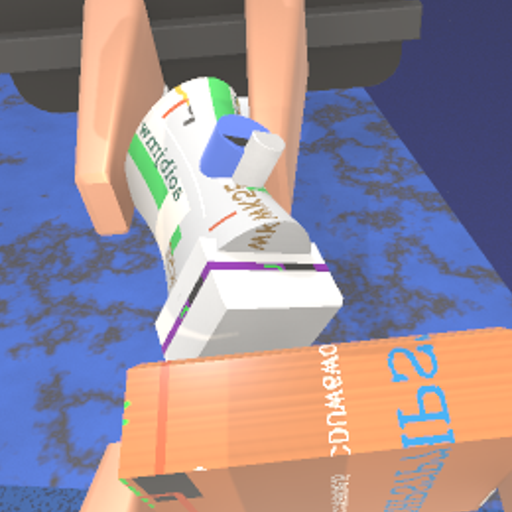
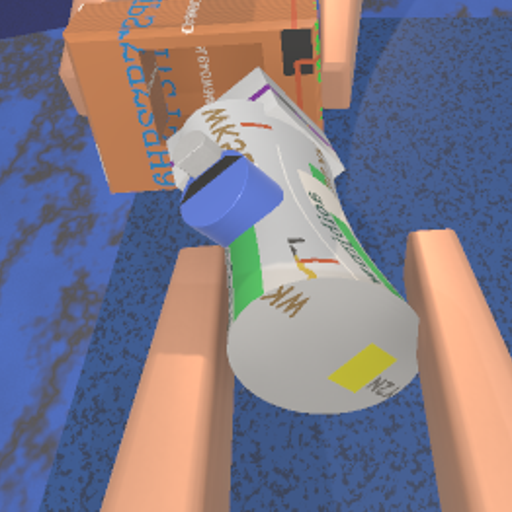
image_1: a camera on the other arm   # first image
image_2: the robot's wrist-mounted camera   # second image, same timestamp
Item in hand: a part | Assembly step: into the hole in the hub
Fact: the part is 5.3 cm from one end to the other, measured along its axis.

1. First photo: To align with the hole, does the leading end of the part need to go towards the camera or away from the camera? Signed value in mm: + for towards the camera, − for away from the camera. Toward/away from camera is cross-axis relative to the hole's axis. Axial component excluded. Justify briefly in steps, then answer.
The first photo: leading end at (260,347), hole at (315,389)
The second photo: leading end at (247,132), hole at (208,96)
Let g be the gap along the axis, d the offset away from the first photo's camera, and s the offset to the right in the first photo
s ≈ -8.8 mm
In the first photo it looks 8.3 mm out along the axis: 0.93 g - 0.37 d - 0.02 s = 8.3
In the second photo it looks 6.1 mm out along the axis: 0.58 g + 0.77 d + 0.26 s = 6.1
Solving: g = 10.1 mm, d = 3.3 mm
Answer: 3.3
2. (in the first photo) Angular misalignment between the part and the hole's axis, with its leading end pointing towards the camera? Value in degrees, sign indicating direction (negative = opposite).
1
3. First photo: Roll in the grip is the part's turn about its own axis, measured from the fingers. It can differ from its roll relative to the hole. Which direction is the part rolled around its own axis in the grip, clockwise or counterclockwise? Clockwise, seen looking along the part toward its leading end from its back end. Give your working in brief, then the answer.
Across its leading end, its midline runs from (201,351) to (312,343)
Square in the fingers, that would run from (198,370) to (319,324)
So it's rolled about 32° counterclockwise
Answer: Counterclockwise
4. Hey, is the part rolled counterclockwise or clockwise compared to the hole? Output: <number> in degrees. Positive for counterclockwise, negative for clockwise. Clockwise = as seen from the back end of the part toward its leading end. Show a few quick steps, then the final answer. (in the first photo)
Across its leading end, its midline runs from (201,351) to (312,343)
Matched to the hole, that would run from (198,370) to (319,324)
So it's rolled about 32° counterclockwise
Answer: 32
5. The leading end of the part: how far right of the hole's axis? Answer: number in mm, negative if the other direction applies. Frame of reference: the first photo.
-8.8
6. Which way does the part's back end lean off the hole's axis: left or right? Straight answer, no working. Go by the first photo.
Left
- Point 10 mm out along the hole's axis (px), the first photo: (309,335)
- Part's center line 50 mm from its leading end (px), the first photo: (186,161)
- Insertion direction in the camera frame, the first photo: [0.10, 0.82, -0.57]
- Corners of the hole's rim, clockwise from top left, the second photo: (137,50), (261,42), (272,138), (160,146)
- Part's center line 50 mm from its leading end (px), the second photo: (329,335)
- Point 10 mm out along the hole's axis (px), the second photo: (203,124)
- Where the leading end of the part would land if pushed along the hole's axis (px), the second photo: (249,105)
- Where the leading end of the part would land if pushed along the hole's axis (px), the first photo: (263,401)
